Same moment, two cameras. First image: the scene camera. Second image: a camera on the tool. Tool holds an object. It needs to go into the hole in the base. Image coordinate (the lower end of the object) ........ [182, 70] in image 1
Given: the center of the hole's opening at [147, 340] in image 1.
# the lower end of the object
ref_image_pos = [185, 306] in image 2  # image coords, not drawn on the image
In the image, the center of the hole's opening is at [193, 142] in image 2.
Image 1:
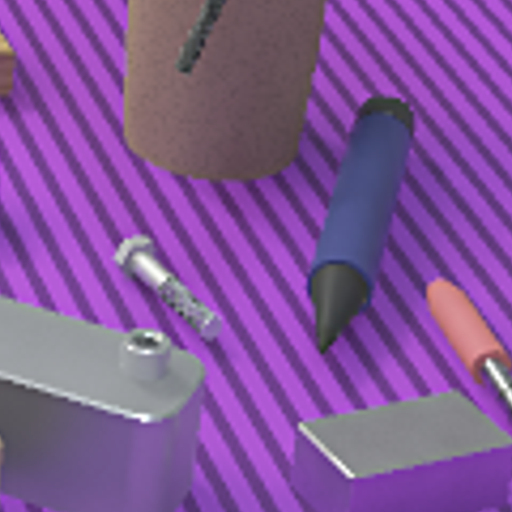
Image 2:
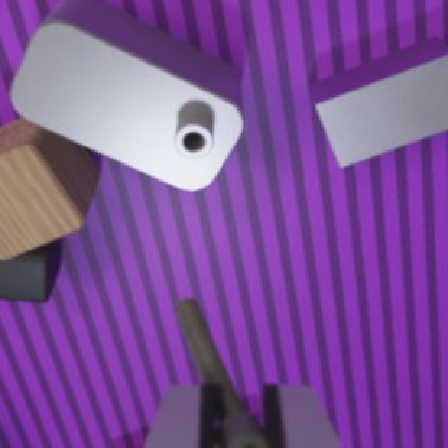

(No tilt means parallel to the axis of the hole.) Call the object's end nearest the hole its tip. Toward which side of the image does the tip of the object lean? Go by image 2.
Left

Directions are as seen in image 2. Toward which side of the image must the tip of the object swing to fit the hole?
Right

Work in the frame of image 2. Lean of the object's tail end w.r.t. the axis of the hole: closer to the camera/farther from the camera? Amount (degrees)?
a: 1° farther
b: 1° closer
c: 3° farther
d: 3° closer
d

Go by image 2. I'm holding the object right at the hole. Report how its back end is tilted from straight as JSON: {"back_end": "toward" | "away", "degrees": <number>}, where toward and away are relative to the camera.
{"back_end": "toward", "degrees": 3}

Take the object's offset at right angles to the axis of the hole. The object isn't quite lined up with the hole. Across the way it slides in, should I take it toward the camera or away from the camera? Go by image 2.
away

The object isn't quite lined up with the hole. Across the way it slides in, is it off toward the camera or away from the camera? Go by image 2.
toward
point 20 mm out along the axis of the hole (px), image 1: [157, 258]
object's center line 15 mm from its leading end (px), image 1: [212, 7]
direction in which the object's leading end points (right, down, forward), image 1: [-0.35, 0.85, 0.39]
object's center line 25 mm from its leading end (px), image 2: [238, 433]
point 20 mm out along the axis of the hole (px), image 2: [190, 182]
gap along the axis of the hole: 62.8 mm
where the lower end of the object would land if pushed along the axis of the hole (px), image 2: [197, 135]
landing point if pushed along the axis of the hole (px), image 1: [150, 335]

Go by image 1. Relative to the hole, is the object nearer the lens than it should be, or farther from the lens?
Farther

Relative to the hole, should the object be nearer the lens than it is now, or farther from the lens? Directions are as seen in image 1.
Nearer
